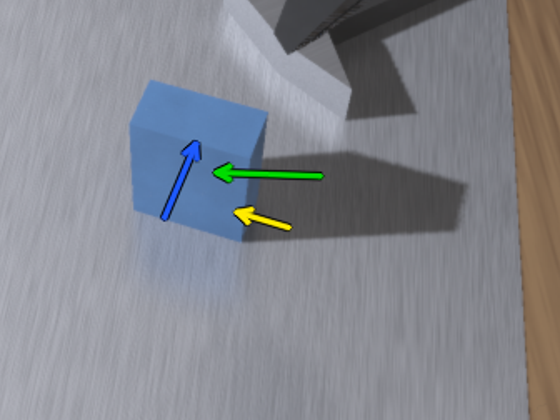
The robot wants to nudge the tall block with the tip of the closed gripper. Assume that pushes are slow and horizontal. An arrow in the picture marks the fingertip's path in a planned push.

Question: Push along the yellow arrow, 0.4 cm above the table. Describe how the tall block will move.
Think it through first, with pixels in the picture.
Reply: The push goes from (288, 227) to (237, 212).
In the picture, it goes mostly left.
The center of mass is at (197, 163). Projected to the push's height, it's at (195, 199).
The push's line passes through the center of mass.
Pushing left, through the center of mass, slides it with almost no turn.
Answer: It slides along with almost no turn.
